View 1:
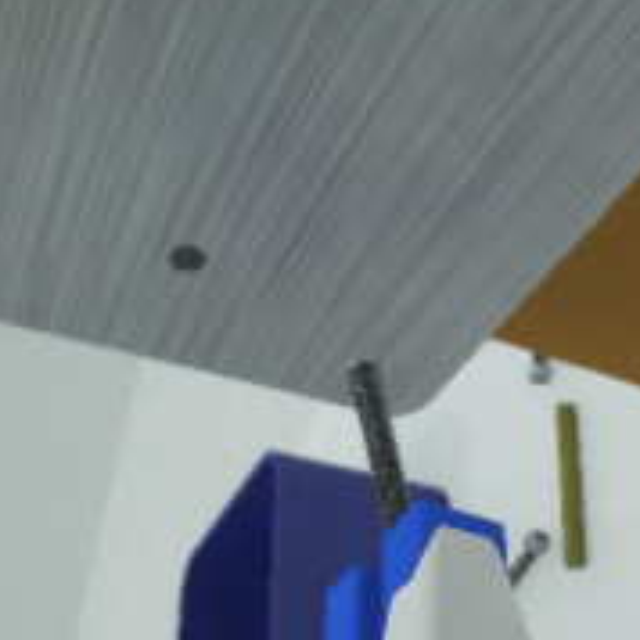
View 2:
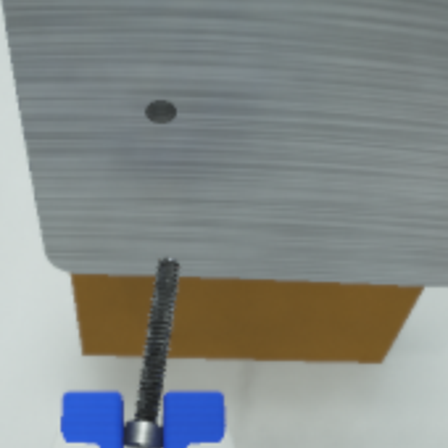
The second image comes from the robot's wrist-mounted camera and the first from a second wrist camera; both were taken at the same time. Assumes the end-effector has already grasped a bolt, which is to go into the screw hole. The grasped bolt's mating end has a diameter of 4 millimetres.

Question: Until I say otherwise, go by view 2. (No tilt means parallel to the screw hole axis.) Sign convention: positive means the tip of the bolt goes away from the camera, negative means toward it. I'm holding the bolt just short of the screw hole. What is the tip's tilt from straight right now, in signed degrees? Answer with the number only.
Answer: -15
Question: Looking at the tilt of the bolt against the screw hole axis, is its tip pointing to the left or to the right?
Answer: right
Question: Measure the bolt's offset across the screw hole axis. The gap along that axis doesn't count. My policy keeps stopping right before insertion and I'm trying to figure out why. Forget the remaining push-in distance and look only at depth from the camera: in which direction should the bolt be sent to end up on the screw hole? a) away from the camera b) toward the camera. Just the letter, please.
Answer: b
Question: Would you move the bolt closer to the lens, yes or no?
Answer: Yes
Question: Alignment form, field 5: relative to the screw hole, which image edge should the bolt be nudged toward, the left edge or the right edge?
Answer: Left edge
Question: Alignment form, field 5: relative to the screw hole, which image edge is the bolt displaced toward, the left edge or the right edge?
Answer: Right edge
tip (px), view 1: (363, 365)
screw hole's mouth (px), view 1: (187, 259)
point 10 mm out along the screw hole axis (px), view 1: (179, 322)
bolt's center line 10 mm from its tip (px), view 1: (380, 442)
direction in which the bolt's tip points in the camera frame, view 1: [-0.22, -0.93, 0.31]
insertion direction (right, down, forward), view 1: [-0.05, -0.85, 0.52]
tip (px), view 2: (169, 261)
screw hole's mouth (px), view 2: (160, 112)
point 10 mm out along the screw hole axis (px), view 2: (159, 158)
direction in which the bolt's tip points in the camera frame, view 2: [0.15, -0.95, 0.27]
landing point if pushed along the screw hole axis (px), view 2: (170, 210)
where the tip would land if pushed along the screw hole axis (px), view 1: (361, 296)
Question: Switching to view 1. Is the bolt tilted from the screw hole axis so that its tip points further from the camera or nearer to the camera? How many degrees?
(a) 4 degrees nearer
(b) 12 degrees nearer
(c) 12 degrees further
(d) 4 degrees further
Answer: b
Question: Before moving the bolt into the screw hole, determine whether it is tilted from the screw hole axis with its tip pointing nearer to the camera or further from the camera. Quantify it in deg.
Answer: nearer, 12 degrees
